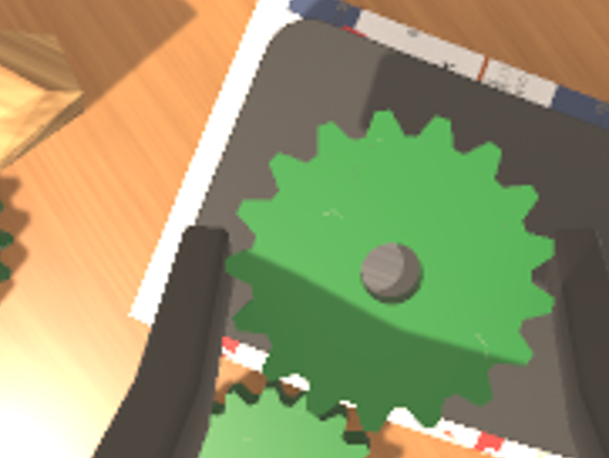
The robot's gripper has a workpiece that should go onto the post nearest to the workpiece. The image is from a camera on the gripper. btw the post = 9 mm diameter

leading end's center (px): (389, 268)
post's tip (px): (374, 263)
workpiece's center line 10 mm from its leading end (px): (391, 273)
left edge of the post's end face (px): (346, 263)
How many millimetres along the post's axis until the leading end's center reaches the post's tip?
Can't tell exactly when looking along the axis: about 0 to 9 mm. A look from the side would settle it.
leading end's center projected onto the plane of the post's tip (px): (389, 267)
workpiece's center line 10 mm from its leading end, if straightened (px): (392, 275)
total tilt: 2 deg
